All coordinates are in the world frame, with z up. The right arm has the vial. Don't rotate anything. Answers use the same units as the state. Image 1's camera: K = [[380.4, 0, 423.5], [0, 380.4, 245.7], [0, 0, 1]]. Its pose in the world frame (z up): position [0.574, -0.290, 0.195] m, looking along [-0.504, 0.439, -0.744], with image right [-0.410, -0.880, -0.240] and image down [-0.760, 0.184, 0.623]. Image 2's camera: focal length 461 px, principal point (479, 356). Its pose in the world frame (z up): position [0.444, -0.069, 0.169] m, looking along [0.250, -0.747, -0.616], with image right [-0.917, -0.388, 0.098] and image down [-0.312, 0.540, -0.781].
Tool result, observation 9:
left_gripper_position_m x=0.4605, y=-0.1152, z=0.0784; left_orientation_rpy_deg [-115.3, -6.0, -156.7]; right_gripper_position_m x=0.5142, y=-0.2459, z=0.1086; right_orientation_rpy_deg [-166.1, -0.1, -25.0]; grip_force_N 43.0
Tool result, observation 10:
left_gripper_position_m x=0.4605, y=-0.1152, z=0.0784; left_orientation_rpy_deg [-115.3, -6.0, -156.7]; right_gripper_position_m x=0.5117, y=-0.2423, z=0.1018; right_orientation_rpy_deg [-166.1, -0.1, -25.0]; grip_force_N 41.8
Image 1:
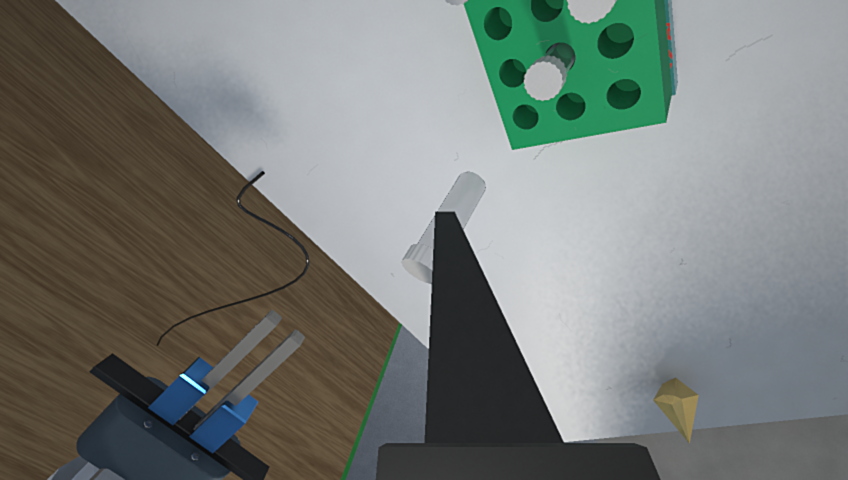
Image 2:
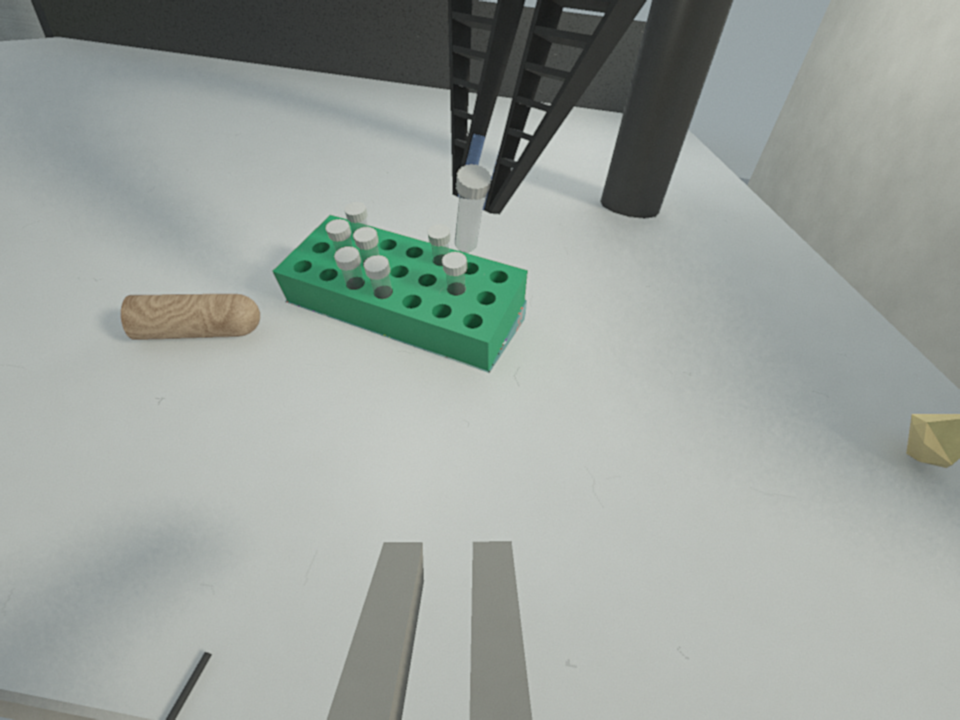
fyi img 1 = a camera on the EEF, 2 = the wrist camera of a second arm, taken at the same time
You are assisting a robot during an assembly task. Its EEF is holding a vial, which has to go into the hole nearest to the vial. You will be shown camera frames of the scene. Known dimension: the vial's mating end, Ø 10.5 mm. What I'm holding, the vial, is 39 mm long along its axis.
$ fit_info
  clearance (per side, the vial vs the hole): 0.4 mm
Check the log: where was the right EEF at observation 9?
x=0.5142, y=-0.2459, z=0.1086

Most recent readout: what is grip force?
41.8 N

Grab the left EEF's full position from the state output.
x=0.4605, y=-0.1152, z=0.0784
